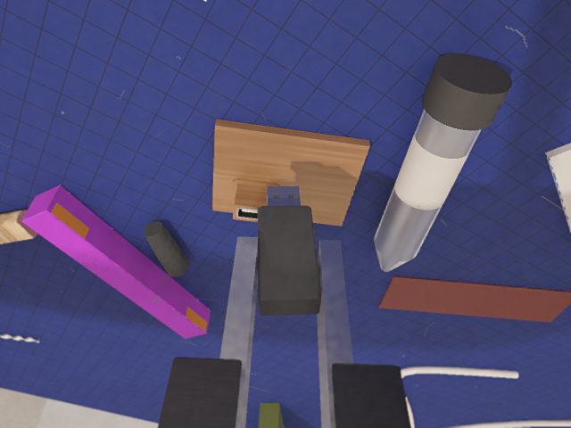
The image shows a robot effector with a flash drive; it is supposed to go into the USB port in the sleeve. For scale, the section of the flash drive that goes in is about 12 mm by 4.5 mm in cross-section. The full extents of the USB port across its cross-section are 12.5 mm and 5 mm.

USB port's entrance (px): [252, 214]
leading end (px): [282, 190]
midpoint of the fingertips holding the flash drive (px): [287, 257]
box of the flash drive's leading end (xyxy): [266, 185, 299, 194]
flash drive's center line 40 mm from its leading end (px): [288, 279]
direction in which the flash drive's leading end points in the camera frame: [-0.05, -0.74, 0.67]
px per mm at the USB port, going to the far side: 1.6
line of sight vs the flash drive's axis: 45 degrees
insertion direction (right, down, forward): [0.04, -0.73, 0.68]
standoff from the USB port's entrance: 9.0 mm
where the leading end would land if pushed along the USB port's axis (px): [283, 173]
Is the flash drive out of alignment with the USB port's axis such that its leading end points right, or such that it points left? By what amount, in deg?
left, 5 degrees
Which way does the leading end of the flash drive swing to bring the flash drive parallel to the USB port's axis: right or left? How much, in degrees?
right, 5 degrees
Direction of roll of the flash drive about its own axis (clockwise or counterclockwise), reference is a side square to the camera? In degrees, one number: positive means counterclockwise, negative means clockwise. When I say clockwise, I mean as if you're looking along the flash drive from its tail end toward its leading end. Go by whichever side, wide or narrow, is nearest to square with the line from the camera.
-4
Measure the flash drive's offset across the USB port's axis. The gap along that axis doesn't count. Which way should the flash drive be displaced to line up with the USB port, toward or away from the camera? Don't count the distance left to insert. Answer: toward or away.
away
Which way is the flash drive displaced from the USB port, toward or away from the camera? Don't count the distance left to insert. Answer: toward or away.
toward
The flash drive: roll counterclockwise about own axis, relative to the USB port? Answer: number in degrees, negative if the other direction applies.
6
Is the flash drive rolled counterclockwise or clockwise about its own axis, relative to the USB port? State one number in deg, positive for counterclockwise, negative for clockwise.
6
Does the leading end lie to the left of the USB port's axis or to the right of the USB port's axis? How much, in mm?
right, 11.0 mm
